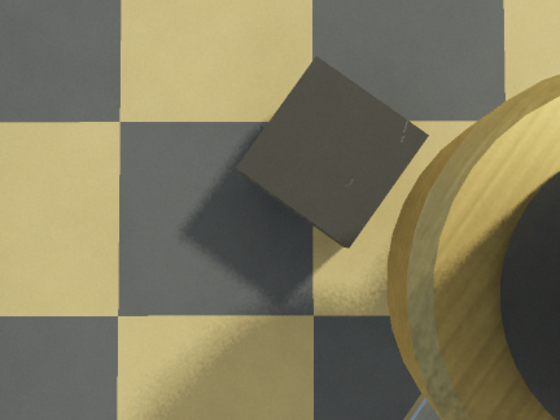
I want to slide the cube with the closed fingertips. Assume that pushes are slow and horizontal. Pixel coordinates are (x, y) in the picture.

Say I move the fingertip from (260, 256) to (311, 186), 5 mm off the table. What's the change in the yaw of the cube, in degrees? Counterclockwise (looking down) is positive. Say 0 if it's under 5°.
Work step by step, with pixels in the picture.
In the picture, it goes mostly up.
The center of mass is at (330, 158). Projected to the push's height, it's at (329, 162).
The push's line passes through the center of mass.
Pushing up, through the center of mass, slides it with almost no turn.
Answer: 0
